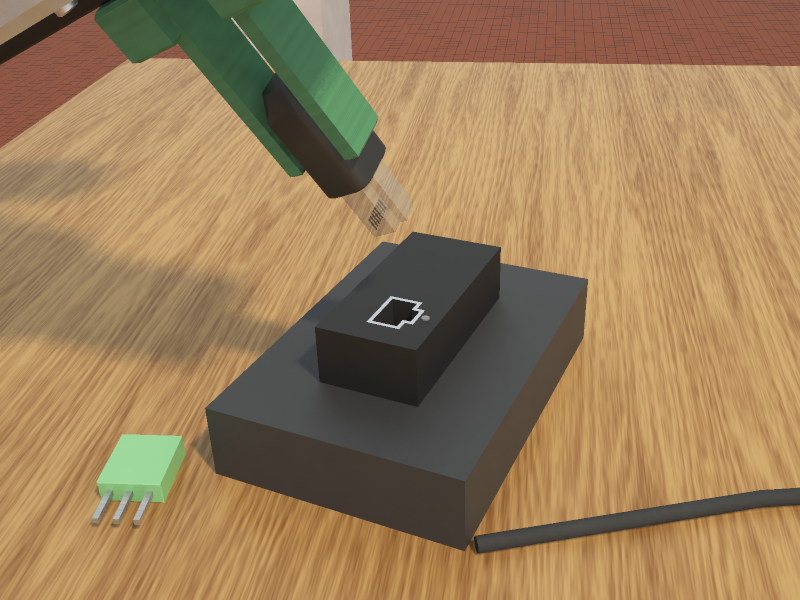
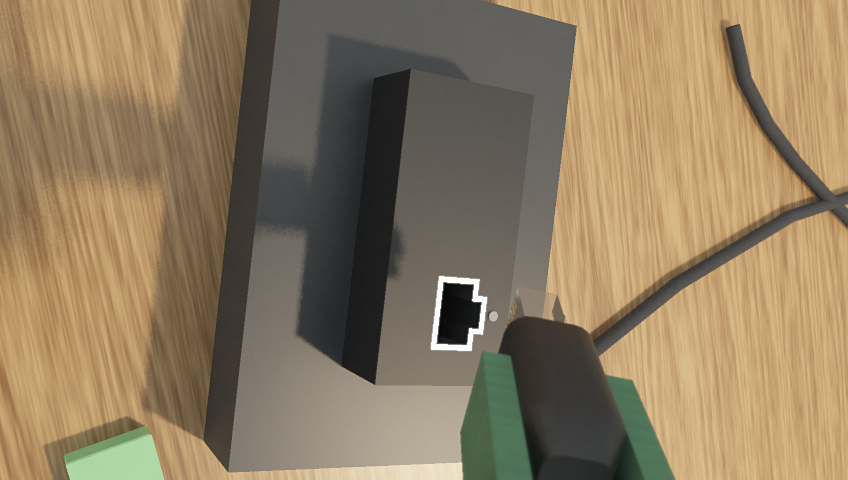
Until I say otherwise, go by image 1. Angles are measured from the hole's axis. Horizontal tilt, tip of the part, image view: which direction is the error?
Right
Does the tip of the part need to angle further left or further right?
Further left
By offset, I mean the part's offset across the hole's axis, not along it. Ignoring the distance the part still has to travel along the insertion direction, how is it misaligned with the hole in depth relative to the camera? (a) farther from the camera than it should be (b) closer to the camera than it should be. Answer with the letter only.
a
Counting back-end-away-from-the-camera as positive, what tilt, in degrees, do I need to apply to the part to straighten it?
8 degrees
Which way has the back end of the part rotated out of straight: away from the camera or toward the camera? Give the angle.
Toward the camera, 8°
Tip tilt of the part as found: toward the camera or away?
As found, the tip is tilted 8° away from the camera.
